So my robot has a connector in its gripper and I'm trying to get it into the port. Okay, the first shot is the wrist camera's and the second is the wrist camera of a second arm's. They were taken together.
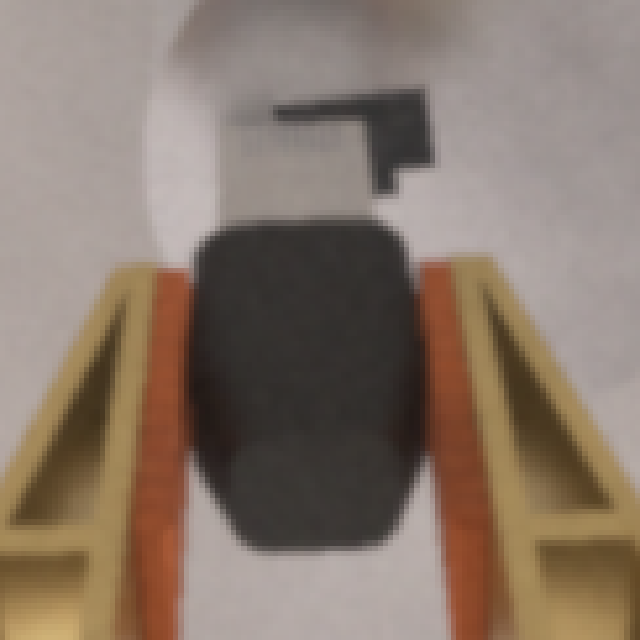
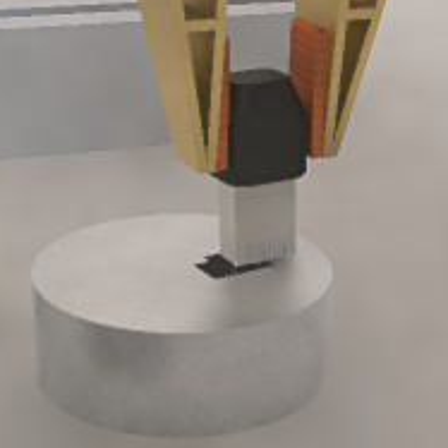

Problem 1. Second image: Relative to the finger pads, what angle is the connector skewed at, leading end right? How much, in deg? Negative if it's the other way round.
2
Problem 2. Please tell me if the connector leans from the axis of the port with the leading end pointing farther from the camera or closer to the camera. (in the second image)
Closer
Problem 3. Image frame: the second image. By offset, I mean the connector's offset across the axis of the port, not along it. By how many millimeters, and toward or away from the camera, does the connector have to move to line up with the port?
3.5 mm toward the camera.
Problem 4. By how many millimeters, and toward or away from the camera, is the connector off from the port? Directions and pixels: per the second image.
3.5 mm away from the camera.
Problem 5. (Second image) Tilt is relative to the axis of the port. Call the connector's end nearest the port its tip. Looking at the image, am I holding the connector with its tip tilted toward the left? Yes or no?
No
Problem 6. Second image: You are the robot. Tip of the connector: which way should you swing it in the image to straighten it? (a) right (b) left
b
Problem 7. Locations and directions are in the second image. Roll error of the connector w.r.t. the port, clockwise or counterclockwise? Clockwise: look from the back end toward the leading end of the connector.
Clockwise
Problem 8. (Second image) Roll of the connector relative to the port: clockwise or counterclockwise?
Clockwise
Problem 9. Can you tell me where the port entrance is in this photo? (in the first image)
[355, 136]
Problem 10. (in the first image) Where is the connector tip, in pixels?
[290, 156]
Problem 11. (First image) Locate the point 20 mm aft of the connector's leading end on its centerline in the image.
[305, 346]
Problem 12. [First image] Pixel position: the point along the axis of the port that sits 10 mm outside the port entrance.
[363, 216]
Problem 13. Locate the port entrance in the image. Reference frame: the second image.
[234, 265]
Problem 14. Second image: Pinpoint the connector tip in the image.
[258, 255]
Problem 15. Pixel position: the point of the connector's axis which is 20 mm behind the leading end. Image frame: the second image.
[255, 145]
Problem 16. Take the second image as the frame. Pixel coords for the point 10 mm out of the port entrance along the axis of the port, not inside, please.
[235, 211]
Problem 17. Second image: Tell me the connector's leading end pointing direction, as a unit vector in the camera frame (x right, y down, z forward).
[0.01, 0.93, 0.36]
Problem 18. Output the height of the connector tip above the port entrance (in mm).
0.5
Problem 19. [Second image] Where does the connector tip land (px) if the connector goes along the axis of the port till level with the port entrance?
[258, 257]
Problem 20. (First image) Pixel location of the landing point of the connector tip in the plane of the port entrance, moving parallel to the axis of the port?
[290, 152]
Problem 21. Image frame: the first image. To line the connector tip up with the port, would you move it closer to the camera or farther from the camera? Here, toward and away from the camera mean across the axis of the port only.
Closer
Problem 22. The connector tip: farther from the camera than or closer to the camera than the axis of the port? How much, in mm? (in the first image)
1.0 mm farther
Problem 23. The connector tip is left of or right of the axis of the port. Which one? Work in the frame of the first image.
Left
